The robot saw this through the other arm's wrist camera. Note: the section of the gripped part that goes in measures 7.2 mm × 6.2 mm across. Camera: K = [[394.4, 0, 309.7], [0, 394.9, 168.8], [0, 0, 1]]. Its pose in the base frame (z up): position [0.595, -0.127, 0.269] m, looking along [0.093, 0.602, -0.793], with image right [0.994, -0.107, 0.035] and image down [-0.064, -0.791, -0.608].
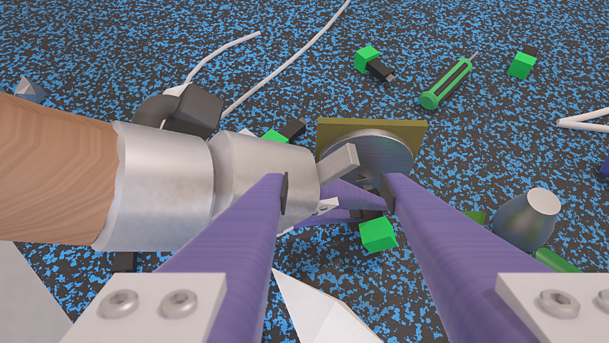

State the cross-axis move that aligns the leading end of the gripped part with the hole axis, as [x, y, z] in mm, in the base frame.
[-5.3, 0.6, 7.8]
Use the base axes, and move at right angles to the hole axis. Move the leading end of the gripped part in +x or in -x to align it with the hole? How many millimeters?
5.3 mm -x
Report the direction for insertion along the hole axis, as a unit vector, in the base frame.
[0.11, 0.99, 0.00]
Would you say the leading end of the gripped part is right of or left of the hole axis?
Right
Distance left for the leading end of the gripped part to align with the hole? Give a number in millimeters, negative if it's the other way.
3.7
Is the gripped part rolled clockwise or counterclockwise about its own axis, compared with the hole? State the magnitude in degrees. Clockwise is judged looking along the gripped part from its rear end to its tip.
Hard to tell from this view: probably between 19° counterclockwise and 61° counterclockwise. A closer look or another angle would help.
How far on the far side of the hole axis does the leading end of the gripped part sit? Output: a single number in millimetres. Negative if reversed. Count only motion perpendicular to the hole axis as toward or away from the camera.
8.7
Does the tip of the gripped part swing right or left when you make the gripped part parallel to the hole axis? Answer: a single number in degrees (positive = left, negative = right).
-6
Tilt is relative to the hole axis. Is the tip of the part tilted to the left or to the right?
The tip is tilted to the left.
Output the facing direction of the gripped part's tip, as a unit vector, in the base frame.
[0.00, 1.00, 0.02]
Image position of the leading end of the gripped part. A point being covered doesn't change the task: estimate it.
(366, 186)
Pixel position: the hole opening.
(361, 178)
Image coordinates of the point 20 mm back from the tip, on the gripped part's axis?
(372, 209)
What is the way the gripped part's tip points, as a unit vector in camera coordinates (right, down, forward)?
[-0.11, -0.81, 0.58]
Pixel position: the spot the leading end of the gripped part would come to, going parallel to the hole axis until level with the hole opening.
(366, 184)
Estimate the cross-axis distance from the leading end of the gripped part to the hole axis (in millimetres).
9.4
